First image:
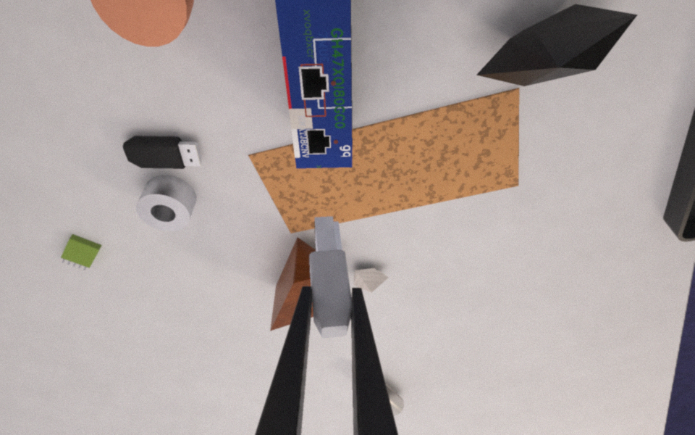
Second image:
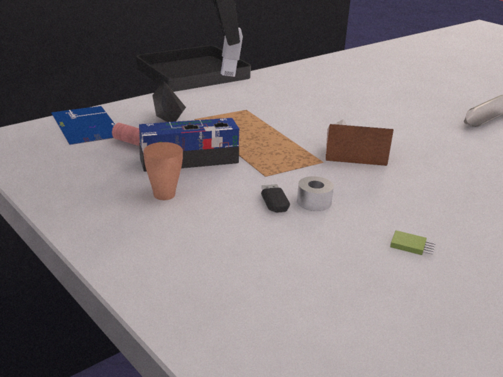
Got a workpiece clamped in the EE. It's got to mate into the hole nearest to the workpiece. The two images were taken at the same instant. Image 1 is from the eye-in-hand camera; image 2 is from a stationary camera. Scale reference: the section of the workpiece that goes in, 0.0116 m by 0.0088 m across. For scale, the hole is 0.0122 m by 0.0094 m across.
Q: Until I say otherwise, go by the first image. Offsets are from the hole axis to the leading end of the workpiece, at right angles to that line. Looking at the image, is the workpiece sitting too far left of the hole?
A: No

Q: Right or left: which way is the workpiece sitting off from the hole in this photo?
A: right

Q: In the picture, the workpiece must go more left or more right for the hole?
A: More left

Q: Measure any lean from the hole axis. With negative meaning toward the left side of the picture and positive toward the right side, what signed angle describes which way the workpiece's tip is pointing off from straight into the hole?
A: -7°

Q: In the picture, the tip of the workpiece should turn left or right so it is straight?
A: right

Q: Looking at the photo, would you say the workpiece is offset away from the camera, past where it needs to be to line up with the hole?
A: Yes

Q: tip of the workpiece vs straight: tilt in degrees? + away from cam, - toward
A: -8°

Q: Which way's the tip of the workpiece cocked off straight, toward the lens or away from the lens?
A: Toward

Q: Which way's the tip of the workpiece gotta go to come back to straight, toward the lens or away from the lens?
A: Away
